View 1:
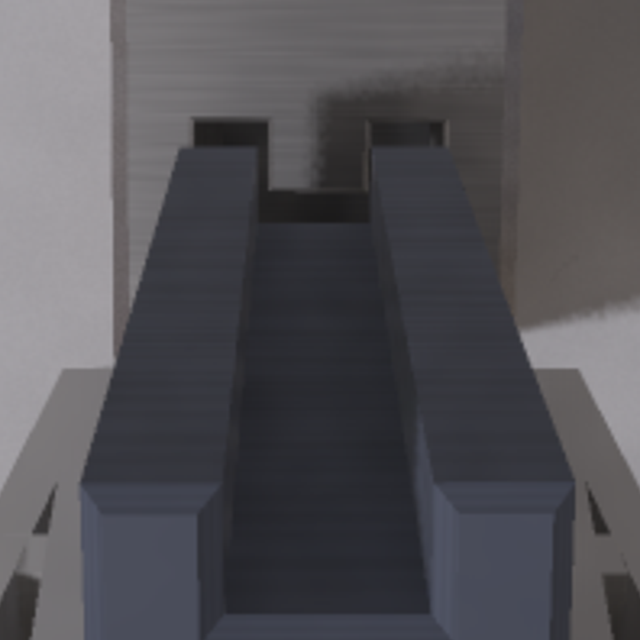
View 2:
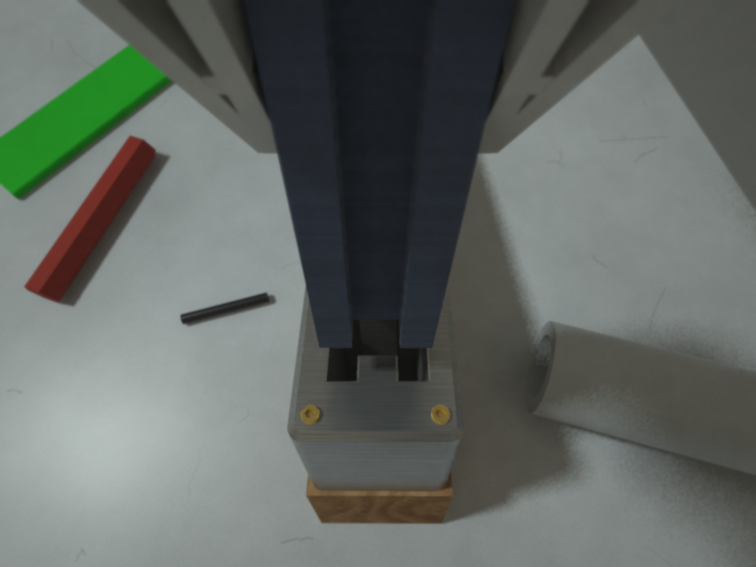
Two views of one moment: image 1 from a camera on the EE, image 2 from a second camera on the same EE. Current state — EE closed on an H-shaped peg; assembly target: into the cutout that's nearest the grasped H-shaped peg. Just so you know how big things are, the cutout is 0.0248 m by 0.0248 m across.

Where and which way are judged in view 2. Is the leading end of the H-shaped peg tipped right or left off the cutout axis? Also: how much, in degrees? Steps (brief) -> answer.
Leading end at x=376, y=302
50 mm back along its center line: x=377, y=122
If it were straight, that would be at x=367, y=107
The difference has a component of 9.6 px right
At about 6.83 px/mm, that's 9.6 / 6.83 = 1.4 mm
Its tail end leans asin(1.4 / 50) = 2° that way, so its leading end points left
=> left, 2°
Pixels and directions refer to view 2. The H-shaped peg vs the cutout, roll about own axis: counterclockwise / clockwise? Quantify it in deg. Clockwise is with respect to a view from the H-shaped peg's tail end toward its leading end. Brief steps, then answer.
Across its leading end, its midline runs from x=328, y=302 to x=423, y=302
Matched to the cutout, that would run from x=328, y=302 to x=423, y=303
So it's rolled about 0°
=> 0°
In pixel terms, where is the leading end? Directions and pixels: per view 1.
x=313, y=274
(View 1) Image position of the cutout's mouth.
x=318, y=245
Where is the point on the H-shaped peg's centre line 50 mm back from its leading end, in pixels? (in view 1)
x=319, y=456
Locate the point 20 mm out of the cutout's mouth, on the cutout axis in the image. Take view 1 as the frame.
x=313, y=283
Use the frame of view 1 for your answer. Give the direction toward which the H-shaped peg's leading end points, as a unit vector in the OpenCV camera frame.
[-0.01, -0.26, 0.97]
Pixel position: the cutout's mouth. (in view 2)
x=377, y=336
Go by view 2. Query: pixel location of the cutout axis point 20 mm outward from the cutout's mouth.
x=375, y=289
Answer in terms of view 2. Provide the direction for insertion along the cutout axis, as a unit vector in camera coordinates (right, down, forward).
[0.02, 0.61, 0.79]
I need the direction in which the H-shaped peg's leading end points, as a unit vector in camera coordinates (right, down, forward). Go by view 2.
[-0.01, 0.56, 0.83]
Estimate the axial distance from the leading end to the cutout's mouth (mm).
15.0 mm
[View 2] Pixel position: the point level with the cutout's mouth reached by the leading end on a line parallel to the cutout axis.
x=377, y=336
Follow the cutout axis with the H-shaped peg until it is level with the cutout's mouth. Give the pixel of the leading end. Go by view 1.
x=317, y=246
